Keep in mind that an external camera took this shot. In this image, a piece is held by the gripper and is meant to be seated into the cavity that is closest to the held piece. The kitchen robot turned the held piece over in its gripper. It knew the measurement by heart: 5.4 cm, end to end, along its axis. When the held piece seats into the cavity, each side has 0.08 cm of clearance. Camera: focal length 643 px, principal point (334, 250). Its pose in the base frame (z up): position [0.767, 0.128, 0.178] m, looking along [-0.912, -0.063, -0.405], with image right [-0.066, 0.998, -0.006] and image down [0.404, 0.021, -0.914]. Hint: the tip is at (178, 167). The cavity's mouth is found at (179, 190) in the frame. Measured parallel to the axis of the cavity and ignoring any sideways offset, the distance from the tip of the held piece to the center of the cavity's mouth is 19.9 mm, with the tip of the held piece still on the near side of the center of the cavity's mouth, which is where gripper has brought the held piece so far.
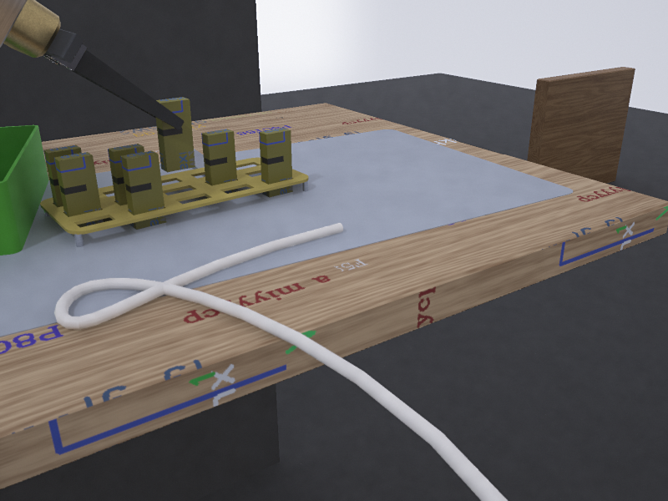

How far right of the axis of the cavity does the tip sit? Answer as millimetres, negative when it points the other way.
1
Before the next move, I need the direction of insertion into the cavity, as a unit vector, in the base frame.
[0.00, 0.00, -1.00]
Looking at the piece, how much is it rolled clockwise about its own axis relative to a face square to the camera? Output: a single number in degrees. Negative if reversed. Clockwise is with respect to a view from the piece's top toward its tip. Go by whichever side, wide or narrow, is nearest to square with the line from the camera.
-24
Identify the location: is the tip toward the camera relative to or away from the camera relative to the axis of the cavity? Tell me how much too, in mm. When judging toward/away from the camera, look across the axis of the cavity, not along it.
Hard to tell from this view: probably between 9 mm toward and 3 mm away. I'd look again from closer, or from another side.
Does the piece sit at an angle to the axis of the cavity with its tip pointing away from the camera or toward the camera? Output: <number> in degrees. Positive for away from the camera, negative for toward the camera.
1
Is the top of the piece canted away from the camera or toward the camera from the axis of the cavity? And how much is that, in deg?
Toward, 1°
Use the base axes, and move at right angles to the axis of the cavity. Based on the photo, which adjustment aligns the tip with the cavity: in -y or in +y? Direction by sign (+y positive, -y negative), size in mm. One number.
-2
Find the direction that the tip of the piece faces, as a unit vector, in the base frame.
[-0.01, -0.02, -1.00]
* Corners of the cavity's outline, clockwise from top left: (161, 191), (189, 185), (197, 189), (167, 195)
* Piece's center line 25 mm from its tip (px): (175, 137)
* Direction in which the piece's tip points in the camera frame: [-0.01, 0.91, 0.42]
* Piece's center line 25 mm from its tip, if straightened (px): (174, 137)
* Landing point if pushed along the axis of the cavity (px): (180, 191)
